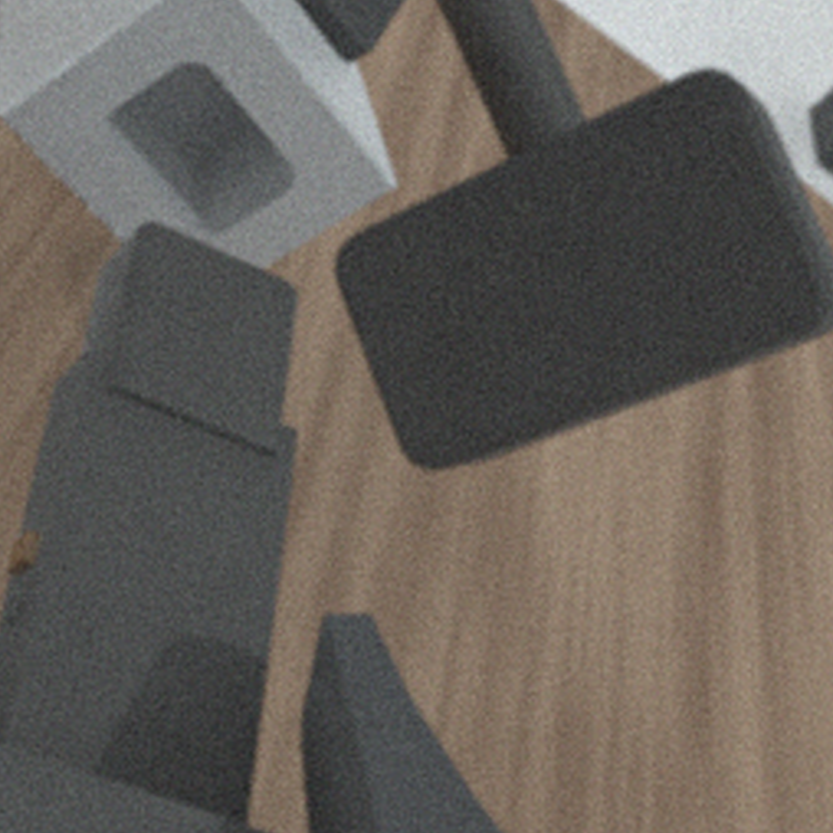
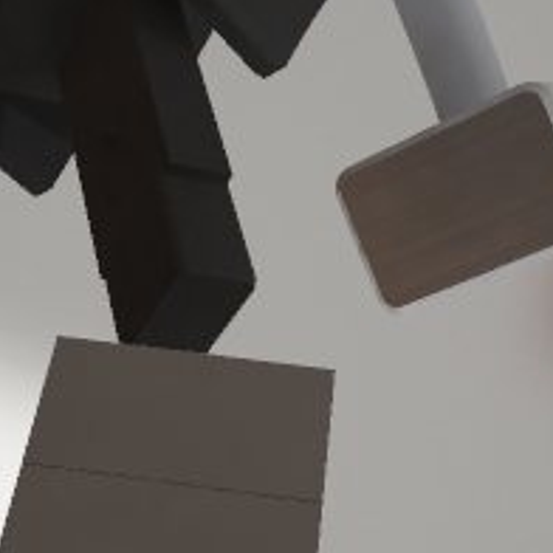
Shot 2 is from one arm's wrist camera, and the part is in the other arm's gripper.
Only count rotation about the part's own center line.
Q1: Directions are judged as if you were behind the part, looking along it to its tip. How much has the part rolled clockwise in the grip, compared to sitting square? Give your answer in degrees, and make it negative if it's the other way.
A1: +25
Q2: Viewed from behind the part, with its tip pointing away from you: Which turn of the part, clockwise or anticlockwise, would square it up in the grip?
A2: Anticlockwise
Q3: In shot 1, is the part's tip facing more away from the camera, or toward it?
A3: Away
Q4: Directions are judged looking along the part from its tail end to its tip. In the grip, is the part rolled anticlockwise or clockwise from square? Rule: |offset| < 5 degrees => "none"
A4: Clockwise
